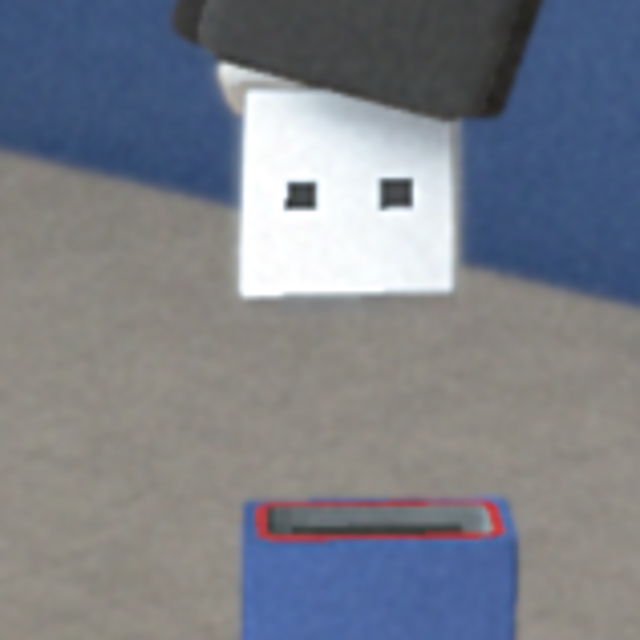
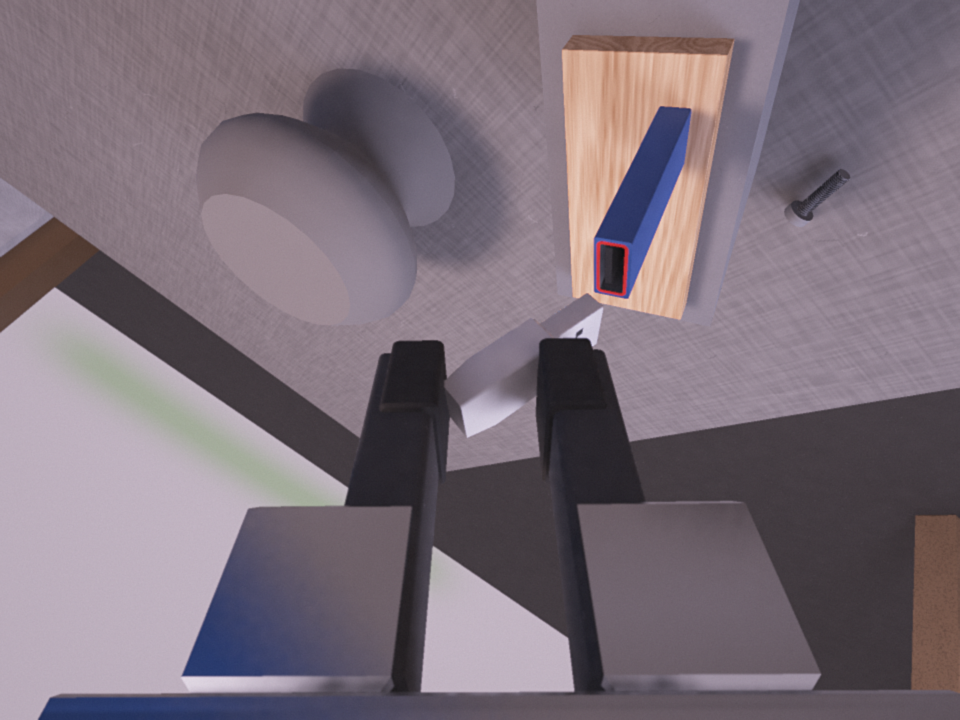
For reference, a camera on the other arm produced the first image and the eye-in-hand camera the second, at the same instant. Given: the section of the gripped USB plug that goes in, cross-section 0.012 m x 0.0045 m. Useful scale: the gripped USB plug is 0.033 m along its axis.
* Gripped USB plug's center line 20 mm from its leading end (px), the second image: (510, 373)

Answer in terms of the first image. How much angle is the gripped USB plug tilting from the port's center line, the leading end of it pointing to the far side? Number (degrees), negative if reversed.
-29

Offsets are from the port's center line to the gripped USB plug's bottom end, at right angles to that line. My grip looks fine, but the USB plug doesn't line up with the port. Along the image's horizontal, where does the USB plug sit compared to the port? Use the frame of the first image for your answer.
To the left of it.

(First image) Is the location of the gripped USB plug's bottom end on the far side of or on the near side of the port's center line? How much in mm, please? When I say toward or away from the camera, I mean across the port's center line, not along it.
0 mm
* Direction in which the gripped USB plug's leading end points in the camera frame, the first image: [0.01, 0.89, -0.45]
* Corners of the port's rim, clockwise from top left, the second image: (599, 243), (625, 247), (622, 293), (599, 289)
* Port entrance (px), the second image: (611, 269)
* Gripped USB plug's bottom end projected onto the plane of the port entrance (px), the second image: (611, 276)

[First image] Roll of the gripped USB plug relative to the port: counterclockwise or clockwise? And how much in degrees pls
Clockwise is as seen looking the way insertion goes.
8° clockwise
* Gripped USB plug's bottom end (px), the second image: (592, 318)
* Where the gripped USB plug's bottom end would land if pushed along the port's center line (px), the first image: (346, 520)
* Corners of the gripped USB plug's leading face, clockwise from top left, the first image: (239, 298), (455, 293), (459, 313), (247, 317)
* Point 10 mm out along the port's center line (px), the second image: (596, 304)
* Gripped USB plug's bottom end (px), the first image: (350, 305)

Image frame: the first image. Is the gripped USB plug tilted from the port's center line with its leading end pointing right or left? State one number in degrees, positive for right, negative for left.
1
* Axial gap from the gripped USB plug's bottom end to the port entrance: 12 mm
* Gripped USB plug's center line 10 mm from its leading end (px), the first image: (352, 131)
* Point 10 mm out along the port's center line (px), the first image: (382, 343)
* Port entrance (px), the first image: (378, 520)

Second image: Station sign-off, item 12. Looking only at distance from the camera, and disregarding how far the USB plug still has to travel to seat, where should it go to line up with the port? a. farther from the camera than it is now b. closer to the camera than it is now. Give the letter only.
b
